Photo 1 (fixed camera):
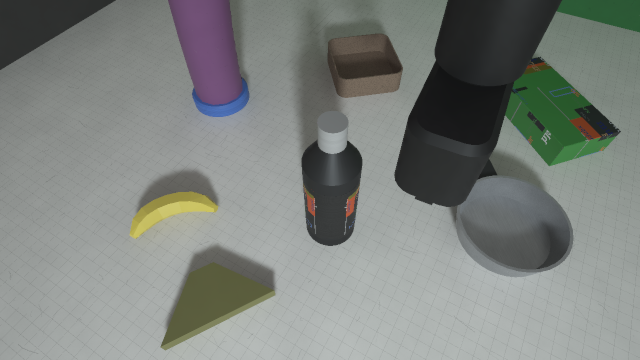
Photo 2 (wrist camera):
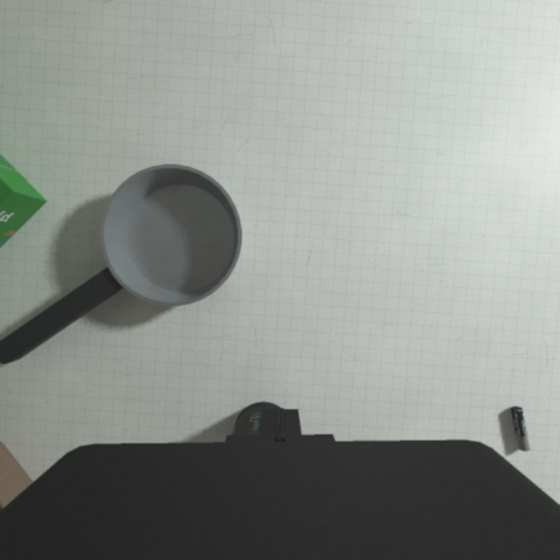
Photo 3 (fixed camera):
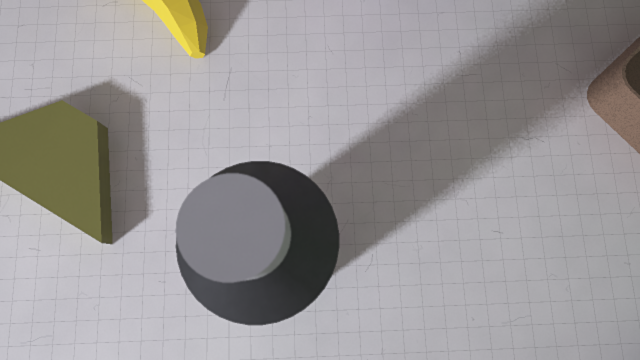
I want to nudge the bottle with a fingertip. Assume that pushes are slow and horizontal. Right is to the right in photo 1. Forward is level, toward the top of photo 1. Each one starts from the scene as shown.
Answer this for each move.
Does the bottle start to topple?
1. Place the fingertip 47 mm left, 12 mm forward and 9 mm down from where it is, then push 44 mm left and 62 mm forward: Yes.
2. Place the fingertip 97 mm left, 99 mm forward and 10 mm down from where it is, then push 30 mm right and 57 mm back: Yes.
